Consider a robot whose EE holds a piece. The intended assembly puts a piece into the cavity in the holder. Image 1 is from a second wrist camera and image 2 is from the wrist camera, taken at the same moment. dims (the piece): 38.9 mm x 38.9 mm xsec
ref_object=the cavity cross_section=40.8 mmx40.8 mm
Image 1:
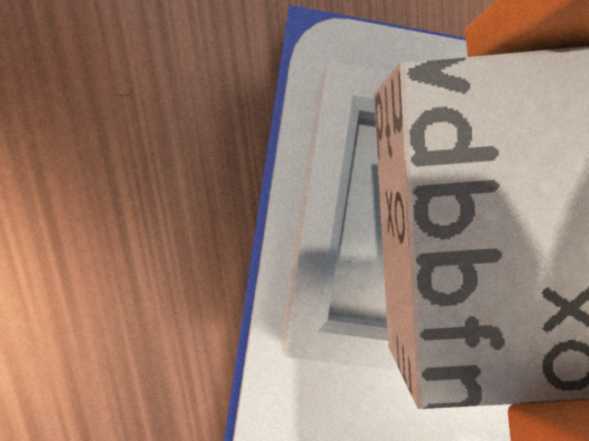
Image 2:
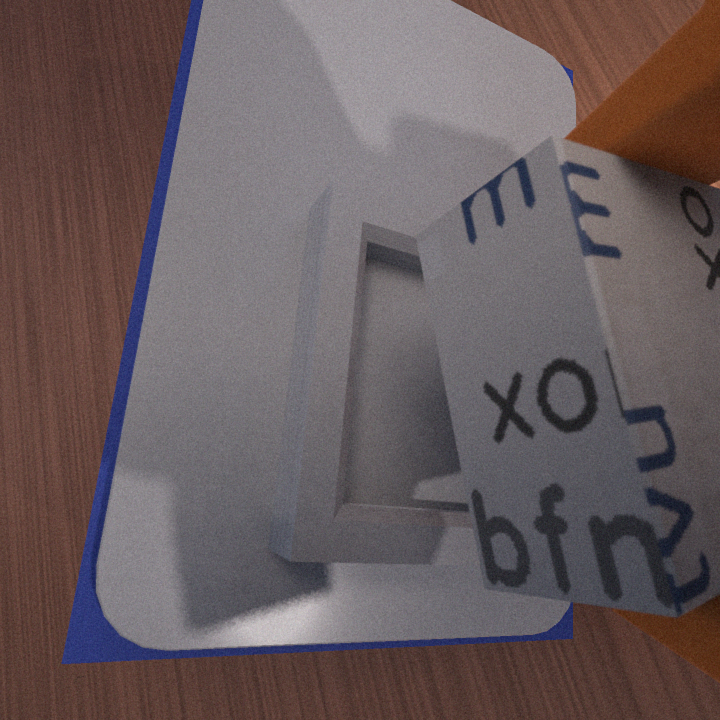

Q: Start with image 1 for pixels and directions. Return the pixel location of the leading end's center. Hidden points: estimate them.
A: [510, 214]
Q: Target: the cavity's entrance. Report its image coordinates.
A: [449, 230]
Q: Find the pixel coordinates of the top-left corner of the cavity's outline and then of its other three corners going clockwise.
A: [361, 107], [565, 142], [534, 349], [329, 322]
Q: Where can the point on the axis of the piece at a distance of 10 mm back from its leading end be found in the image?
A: [543, 221]
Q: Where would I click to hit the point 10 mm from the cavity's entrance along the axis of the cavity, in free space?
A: [474, 232]
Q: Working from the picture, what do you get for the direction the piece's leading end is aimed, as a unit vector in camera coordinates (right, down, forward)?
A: [0.04, -0.11, 0.99]
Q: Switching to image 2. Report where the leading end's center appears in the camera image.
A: [558, 390]
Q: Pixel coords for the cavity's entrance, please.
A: [474, 384]
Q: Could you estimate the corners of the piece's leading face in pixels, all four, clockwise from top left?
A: [416, 241], [607, 264], [674, 514], [483, 582]
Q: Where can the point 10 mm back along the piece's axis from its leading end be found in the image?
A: [630, 372]
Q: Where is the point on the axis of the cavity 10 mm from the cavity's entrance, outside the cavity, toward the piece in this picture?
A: [516, 376]
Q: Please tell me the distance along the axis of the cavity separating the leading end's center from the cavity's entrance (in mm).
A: 18.8
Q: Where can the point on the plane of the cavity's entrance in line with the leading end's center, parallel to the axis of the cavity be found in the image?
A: [469, 403]
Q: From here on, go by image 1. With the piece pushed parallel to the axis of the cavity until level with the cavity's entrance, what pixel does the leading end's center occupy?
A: [455, 214]
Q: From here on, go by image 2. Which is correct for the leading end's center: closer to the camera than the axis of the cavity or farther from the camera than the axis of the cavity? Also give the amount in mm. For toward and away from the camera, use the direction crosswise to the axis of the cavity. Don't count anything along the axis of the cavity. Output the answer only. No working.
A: 1.6 mm closer
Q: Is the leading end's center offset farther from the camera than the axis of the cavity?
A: no
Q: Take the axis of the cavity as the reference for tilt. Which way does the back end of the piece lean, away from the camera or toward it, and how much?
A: Away from the camera, 7 degrees.
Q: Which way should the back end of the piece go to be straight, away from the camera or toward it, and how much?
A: Toward the camera, 7 degrees.
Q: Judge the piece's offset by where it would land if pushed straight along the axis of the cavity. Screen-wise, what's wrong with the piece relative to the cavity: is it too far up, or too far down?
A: It's too far down on the screen.
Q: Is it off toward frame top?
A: No
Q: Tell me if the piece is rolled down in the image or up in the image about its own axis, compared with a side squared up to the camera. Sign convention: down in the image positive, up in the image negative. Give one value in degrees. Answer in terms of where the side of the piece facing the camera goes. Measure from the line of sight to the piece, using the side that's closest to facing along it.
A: -5
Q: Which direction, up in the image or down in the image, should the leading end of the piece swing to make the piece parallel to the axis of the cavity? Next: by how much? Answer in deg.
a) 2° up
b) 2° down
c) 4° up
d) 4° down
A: c
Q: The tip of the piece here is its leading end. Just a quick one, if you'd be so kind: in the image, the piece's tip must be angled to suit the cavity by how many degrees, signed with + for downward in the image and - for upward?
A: -4°
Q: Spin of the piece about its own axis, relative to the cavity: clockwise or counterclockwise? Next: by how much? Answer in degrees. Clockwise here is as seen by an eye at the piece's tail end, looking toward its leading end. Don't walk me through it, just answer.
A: 13° counterclockwise
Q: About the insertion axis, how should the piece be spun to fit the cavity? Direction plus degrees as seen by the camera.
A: CW 13°
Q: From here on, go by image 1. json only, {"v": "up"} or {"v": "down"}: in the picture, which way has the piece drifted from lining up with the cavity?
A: {"v": "up"}
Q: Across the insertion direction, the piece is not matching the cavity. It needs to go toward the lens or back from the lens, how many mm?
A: Toward the lens, 1.1 mm.
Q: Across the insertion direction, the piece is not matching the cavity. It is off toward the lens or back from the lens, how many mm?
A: Back from the lens, 1.1 mm.
